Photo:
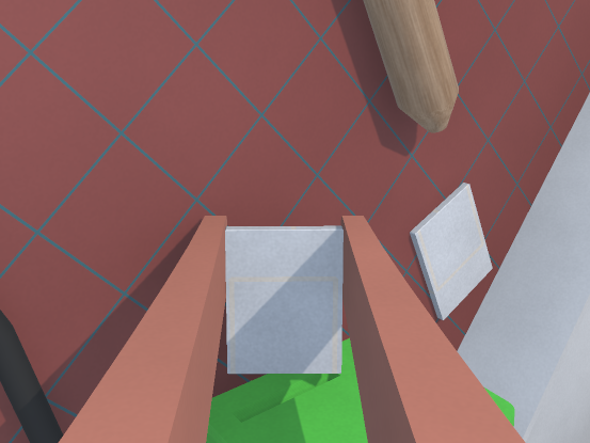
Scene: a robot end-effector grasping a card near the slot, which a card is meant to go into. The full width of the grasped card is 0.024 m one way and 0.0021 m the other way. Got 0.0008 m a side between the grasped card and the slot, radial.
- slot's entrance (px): (288, 393)
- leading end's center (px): (284, 371)
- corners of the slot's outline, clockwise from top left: (231, 412), (329, 367), (340, 375), (241, 422)
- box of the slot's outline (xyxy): [231, 367, 340, 422]
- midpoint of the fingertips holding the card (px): (284, 248)
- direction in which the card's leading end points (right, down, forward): [0.00, 0.99, 0.16]
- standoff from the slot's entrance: 3 mm
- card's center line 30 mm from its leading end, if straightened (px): (284, 237)
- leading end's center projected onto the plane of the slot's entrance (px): (284, 383)
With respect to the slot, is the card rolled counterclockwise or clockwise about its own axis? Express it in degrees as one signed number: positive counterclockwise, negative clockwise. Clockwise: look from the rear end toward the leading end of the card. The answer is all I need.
-36
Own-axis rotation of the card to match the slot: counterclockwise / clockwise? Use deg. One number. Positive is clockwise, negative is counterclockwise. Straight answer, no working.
-36
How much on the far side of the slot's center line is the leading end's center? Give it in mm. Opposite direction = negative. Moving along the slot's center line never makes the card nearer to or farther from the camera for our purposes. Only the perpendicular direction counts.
3
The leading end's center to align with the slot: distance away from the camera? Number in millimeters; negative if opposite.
-3
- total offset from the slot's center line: 3 mm
